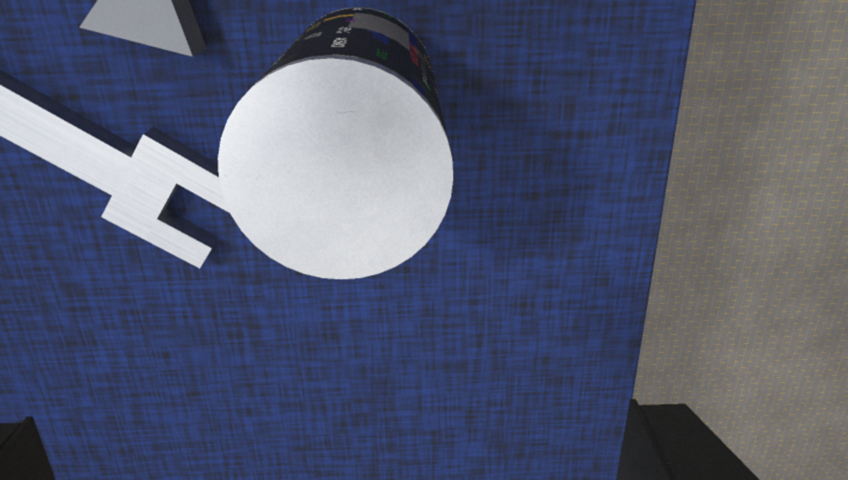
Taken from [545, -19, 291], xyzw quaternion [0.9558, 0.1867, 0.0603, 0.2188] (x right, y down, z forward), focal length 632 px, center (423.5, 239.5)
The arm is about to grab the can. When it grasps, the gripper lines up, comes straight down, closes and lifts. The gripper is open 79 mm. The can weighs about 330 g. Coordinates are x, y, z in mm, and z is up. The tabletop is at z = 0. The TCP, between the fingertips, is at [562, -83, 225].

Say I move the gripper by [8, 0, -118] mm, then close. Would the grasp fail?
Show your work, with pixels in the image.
Open fingertips: [269, 177] and [525, 173]
Their height above the table: 107 mm
Way in: a finger hits the can at [262, 221].
Answer: Yes.

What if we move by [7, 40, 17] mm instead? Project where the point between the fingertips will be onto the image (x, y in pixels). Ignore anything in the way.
[538, 301]

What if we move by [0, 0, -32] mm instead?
[356, 322]

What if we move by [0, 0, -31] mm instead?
[353, 326]

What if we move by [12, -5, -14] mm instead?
[406, 426]
